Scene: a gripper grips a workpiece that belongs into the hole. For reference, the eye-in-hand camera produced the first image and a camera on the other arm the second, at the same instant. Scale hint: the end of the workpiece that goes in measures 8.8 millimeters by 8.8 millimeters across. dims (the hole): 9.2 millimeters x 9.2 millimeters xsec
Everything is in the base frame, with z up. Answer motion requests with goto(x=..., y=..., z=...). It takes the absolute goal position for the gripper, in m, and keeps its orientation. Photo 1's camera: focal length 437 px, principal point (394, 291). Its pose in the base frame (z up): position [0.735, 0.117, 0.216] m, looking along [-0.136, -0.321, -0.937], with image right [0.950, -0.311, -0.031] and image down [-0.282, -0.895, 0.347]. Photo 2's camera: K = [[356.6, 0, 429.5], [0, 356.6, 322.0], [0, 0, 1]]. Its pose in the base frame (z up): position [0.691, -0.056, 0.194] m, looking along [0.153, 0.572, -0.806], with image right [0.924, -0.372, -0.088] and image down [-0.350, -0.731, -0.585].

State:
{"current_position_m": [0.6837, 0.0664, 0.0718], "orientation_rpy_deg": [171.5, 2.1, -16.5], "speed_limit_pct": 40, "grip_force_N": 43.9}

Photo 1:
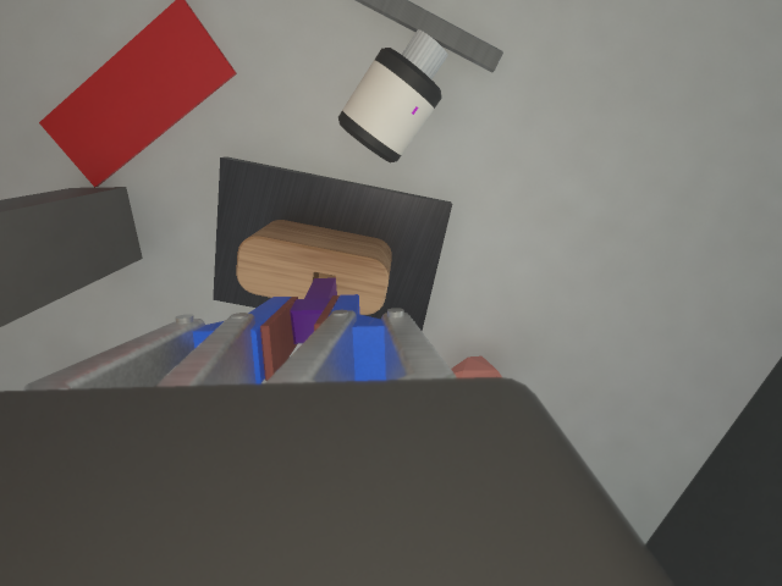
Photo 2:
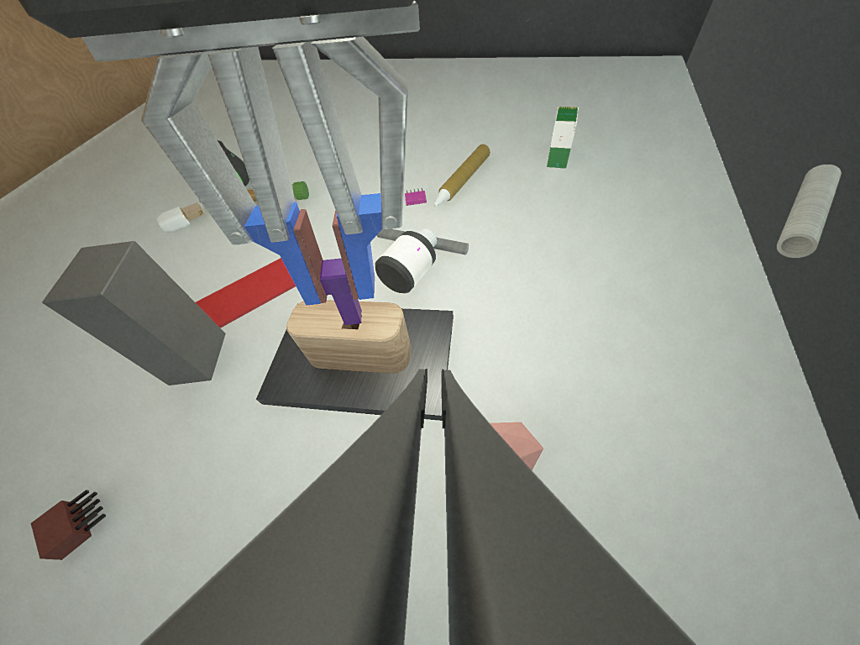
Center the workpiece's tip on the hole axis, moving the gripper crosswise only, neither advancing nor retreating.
goto(x=0.6820, y=0.0673, z=0.0718)
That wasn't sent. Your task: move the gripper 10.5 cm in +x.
goto(x=0.7887, y=0.0664, z=0.0718)
